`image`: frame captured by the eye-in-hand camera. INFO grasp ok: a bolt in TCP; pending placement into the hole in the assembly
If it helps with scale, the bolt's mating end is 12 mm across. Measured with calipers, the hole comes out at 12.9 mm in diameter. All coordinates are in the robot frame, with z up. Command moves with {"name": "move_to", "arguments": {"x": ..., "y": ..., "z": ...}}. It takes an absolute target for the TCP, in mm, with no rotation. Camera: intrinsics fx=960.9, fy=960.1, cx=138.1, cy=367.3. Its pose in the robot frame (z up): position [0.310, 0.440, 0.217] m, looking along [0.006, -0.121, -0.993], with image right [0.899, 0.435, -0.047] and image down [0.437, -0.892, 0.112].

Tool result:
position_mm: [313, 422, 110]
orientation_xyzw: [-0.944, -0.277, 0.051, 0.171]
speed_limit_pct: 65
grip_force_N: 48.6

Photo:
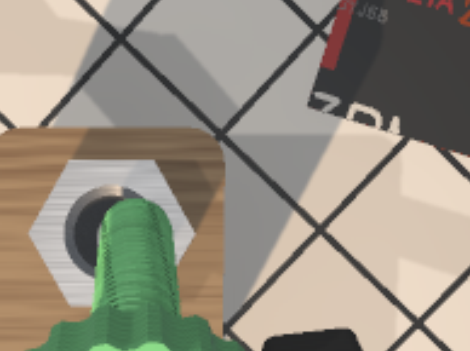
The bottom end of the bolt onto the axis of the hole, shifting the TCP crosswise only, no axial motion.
{"name": "move_to", "arguments": {"x": 309, "y": 420, "z": 110}}
